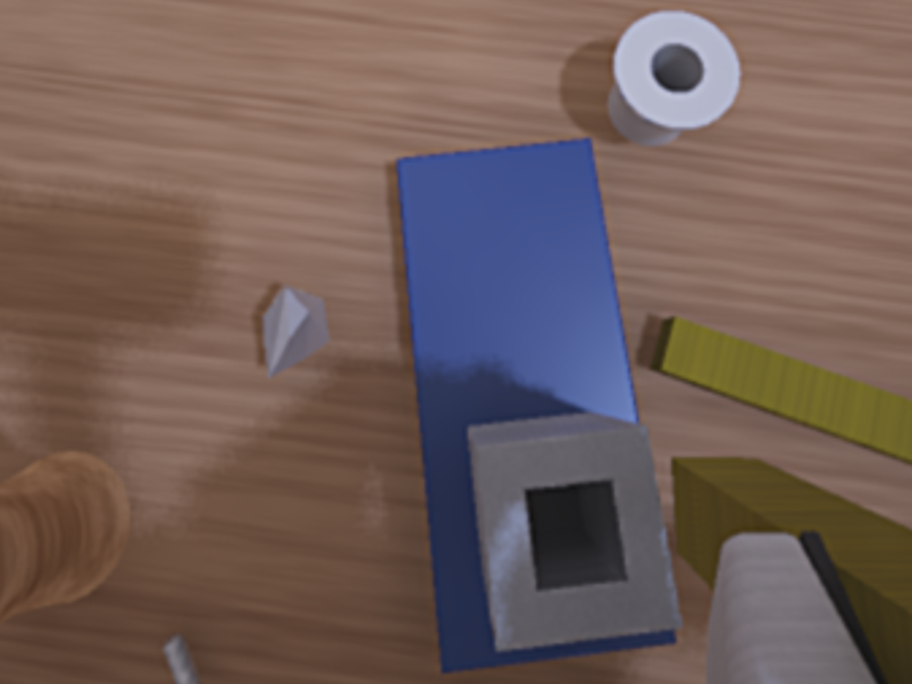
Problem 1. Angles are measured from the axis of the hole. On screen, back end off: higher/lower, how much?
Lower, 3°
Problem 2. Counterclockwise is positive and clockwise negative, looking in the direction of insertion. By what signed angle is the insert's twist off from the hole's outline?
-6°
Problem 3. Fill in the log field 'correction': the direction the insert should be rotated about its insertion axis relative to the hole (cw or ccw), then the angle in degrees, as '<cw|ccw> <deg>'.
ccw 6
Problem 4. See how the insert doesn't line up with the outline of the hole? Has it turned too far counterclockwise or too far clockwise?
clockwise
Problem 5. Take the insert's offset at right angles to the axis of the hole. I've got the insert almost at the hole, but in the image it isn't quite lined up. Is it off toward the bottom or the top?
top
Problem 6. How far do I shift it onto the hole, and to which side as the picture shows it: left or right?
17.4 mm to the left
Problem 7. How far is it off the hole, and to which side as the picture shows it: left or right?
17.4 mm to the right
